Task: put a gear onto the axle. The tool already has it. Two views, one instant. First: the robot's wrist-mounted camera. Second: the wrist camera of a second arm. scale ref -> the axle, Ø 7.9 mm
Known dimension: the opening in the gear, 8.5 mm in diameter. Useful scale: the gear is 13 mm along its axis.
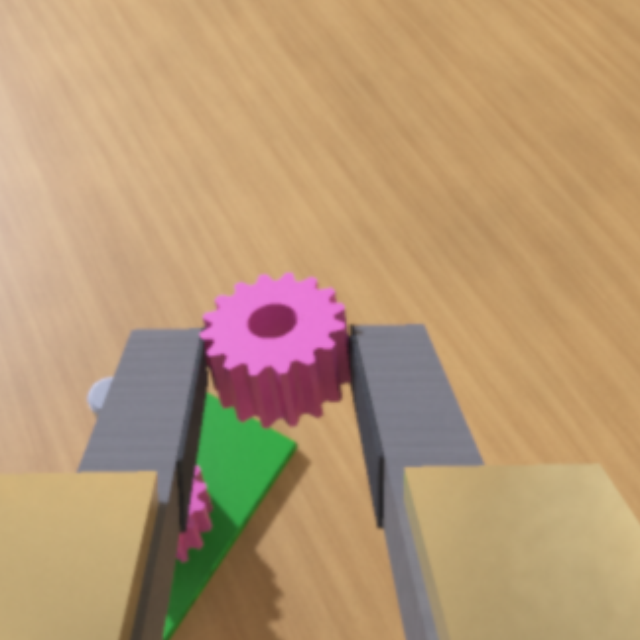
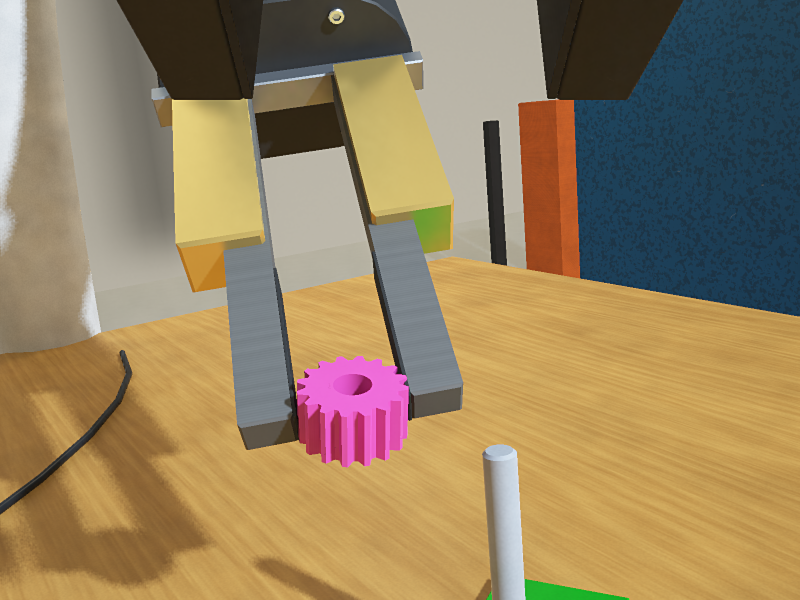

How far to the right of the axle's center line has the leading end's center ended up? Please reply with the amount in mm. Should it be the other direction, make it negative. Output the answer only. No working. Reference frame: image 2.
-32.3
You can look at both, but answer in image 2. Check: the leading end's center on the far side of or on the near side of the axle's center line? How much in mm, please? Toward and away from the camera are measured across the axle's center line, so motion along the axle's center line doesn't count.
2.4 mm to the near side
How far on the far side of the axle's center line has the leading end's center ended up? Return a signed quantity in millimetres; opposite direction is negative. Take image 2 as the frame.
-2.4
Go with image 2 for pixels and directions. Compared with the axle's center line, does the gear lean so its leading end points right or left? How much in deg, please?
6 degrees left
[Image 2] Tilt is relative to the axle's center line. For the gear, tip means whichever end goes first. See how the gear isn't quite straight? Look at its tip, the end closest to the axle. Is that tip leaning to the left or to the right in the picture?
Left
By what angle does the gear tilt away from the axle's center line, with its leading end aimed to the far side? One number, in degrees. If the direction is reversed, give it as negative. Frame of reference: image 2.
13
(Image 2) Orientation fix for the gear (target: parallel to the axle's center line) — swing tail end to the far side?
Yes
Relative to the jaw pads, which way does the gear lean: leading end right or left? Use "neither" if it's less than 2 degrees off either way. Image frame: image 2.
Left
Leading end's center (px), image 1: (282, 374)
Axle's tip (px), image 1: (108, 394)
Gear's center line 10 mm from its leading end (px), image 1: (274, 332)
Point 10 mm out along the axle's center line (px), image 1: (96, 366)
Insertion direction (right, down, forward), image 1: [0.07, 0.62, 0.78]
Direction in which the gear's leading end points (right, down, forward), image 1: [0.14, 0.79, 0.60]
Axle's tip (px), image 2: (499, 450)
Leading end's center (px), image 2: (353, 432)
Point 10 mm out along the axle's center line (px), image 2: (496, 409)
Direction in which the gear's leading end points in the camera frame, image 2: [-0.02, 0.89, 0.45]
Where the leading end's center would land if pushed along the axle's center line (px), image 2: (356, 466)
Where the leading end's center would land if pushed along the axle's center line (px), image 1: (285, 396)
